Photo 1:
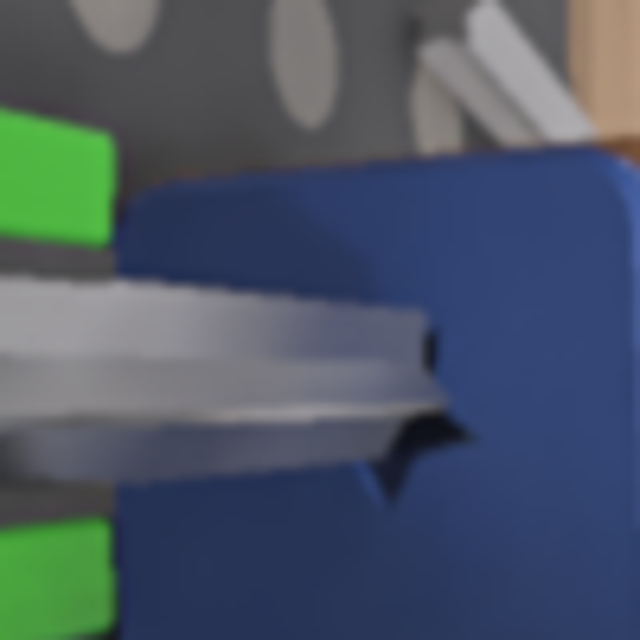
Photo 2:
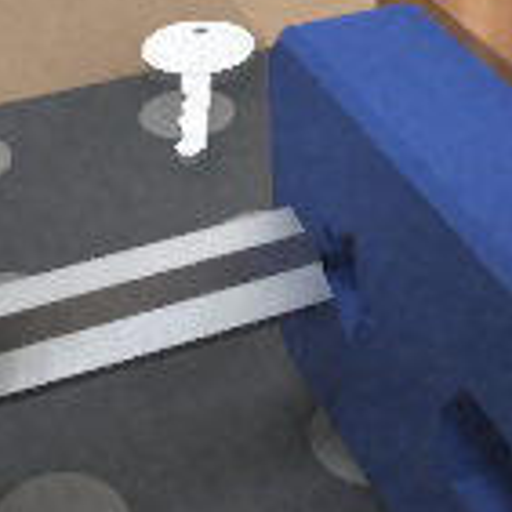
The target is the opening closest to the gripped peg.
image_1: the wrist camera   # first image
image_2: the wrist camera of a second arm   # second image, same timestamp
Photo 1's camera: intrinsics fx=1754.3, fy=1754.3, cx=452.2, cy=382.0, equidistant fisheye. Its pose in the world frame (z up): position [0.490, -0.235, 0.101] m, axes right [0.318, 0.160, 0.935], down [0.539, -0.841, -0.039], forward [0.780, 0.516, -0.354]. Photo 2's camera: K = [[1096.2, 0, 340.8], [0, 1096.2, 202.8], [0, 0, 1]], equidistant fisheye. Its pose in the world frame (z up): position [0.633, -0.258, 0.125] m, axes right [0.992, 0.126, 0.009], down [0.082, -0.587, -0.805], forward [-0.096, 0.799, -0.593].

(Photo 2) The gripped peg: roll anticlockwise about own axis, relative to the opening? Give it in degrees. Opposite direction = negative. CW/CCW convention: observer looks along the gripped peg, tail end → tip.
-2
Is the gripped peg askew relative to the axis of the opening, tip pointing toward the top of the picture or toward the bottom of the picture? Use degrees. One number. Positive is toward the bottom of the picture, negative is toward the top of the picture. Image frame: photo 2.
0
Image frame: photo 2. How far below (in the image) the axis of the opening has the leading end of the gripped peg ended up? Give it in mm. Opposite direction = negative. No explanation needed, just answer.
-3.2
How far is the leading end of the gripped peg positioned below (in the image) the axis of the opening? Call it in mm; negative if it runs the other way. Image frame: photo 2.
-3.2
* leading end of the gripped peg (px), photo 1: (382, 377)
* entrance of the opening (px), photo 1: (382, 412)
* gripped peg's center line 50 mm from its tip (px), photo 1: (95, 376)
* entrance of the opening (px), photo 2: (340, 277)
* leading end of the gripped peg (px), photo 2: (308, 260)
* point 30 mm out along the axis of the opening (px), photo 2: (114, 343)
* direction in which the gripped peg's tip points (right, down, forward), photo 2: [0.90, -0.25, 0.35]
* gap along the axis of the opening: 3.0 mm
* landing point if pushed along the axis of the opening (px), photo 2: (329, 254)
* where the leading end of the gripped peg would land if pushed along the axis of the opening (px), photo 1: (394, 377)
